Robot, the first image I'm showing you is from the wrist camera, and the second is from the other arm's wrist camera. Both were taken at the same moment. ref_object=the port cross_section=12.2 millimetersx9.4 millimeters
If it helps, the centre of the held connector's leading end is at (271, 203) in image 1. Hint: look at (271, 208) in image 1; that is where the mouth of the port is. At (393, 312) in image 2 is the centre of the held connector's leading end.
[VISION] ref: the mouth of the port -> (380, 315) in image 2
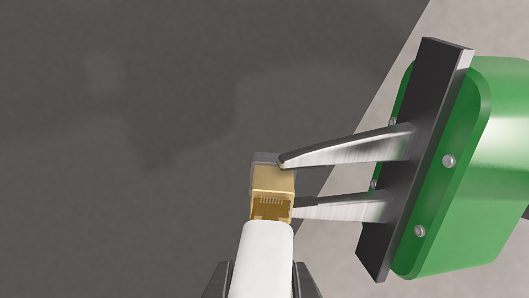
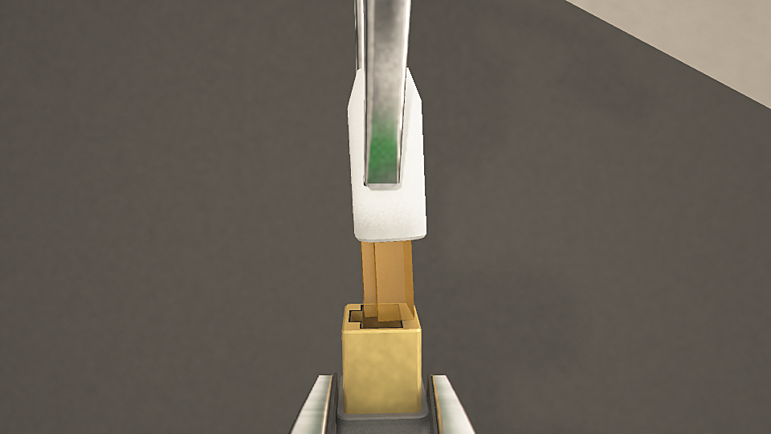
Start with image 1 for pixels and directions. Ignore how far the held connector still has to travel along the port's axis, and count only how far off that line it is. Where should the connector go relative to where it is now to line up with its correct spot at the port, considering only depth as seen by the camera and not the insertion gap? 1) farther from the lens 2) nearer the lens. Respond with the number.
1
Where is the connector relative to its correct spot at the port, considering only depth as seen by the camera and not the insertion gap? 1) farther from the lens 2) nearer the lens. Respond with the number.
2
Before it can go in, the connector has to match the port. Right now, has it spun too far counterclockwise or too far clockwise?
counterclockwise
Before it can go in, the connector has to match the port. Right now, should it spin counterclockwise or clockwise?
clockwise
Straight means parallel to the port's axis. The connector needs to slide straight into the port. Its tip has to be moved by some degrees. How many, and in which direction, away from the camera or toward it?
2 degrees, away from the camera.
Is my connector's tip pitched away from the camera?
No.
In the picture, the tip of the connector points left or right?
right
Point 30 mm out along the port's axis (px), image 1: (269, 277)
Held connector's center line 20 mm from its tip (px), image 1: (266, 247)
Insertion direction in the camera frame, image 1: [0.04, -0.48, 0.88]
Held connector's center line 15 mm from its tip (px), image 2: (389, 235)
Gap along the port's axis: 1 mm
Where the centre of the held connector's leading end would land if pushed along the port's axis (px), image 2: (393, 315)
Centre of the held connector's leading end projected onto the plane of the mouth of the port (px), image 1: (271, 202)
